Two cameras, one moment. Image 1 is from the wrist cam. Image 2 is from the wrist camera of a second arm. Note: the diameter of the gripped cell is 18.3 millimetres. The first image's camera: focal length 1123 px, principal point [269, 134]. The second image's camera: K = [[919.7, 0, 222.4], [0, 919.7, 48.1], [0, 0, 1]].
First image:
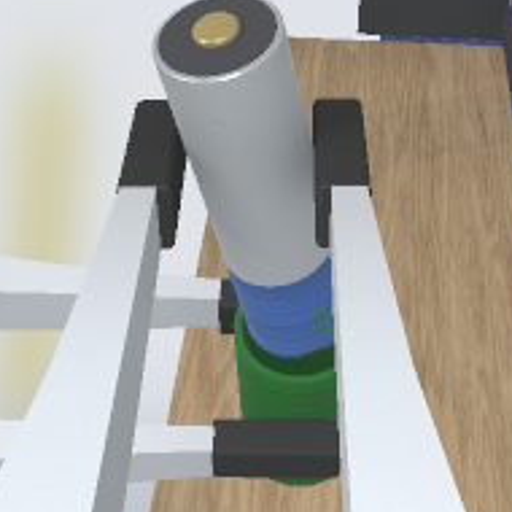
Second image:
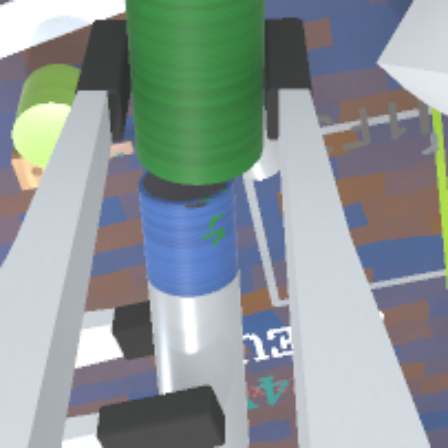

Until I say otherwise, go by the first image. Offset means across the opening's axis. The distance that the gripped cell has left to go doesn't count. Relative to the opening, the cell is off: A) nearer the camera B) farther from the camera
A
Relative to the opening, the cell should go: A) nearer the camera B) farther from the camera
B
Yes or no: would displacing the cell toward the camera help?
No
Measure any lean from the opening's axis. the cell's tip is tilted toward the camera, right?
yes
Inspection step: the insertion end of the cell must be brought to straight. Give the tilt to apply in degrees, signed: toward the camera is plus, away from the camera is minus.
-3°
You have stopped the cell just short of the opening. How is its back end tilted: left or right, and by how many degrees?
Left, 10°
